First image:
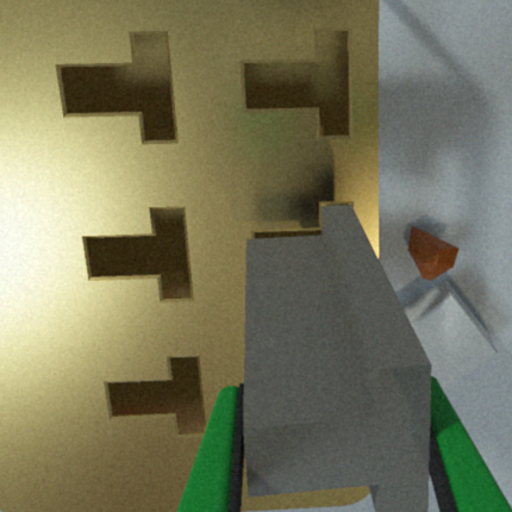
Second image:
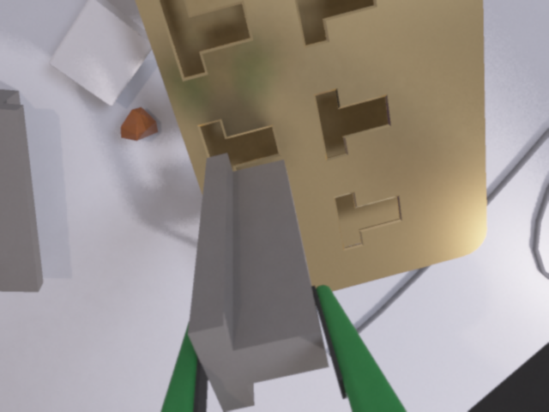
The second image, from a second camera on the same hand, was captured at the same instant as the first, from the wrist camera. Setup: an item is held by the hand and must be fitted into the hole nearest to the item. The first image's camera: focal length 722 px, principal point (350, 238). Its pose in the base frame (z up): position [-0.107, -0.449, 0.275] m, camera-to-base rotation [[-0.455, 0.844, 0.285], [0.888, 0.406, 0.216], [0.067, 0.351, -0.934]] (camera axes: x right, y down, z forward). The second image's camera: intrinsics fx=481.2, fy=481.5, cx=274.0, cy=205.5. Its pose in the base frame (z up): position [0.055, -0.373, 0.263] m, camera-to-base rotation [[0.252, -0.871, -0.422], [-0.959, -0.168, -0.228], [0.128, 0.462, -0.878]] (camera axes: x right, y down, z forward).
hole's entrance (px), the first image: (303, 251)
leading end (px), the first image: (300, 257)
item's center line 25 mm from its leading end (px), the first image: (306, 287)
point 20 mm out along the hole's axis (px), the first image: (303, 274)
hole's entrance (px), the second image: (242, 149)
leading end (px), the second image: (252, 181)
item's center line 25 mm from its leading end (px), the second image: (254, 210)
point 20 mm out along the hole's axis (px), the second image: (245, 165)
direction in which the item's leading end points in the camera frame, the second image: [-0.07, -0.51, 0.86]
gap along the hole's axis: 23.3 mm
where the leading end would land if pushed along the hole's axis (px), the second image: (248, 161)
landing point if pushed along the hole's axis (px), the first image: (300, 232)

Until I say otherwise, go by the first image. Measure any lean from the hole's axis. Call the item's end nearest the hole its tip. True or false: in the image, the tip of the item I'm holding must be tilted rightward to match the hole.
True

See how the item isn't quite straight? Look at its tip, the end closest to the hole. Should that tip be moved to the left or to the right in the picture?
Right

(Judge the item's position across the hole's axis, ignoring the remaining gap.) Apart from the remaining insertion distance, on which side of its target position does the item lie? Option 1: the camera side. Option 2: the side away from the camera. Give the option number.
1

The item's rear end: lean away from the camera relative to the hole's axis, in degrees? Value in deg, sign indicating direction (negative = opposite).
-2

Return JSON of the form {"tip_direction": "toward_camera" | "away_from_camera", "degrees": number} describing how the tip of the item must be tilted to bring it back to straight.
{"tip_direction": "toward_camera", "degrees": 2}

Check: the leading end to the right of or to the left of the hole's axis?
left

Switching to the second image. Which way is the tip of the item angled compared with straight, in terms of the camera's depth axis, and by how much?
Toward the camera, 3°

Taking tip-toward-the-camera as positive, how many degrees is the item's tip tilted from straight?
3 degrees
